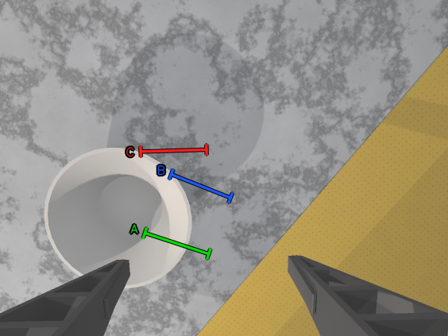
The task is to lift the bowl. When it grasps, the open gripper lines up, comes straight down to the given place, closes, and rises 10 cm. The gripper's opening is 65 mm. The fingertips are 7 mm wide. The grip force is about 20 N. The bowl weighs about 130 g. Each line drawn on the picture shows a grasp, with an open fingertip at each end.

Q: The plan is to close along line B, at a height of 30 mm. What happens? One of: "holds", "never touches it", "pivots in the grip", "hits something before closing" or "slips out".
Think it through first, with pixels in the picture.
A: Open fingertips: [171, 174] and [230, 197]
Way in: a finger hits the bowl at [169, 176].
Answer: hits something before closing
